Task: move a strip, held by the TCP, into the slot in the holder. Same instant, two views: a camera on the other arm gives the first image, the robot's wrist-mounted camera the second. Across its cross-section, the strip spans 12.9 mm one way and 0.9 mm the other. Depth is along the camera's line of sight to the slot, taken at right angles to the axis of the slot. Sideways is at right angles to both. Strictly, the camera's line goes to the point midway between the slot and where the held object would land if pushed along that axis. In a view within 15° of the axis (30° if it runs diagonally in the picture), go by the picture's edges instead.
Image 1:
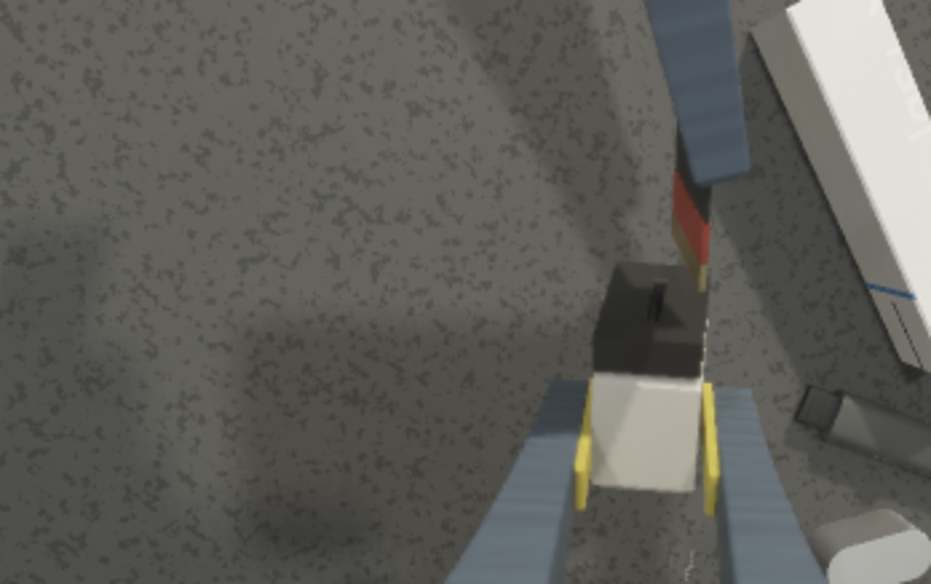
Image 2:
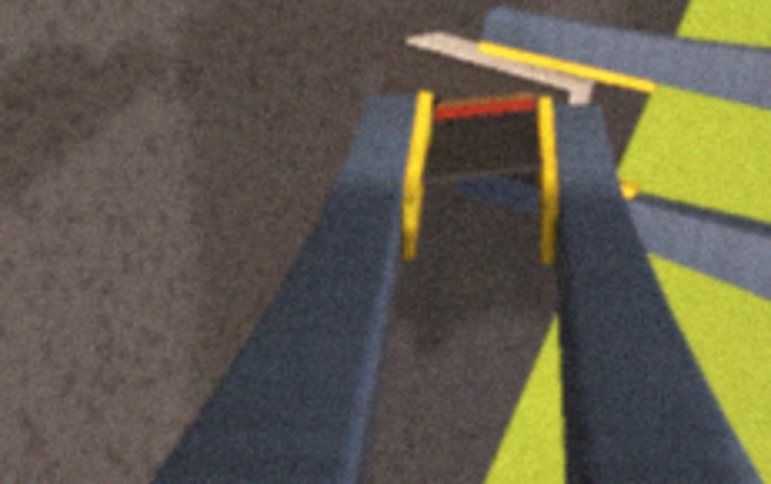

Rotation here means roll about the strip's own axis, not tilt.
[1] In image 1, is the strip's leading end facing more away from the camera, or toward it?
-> Away

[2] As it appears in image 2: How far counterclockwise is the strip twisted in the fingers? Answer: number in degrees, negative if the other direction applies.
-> +9.2

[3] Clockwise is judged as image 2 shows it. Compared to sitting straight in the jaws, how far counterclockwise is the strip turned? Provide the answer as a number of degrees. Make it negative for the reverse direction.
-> +9.2
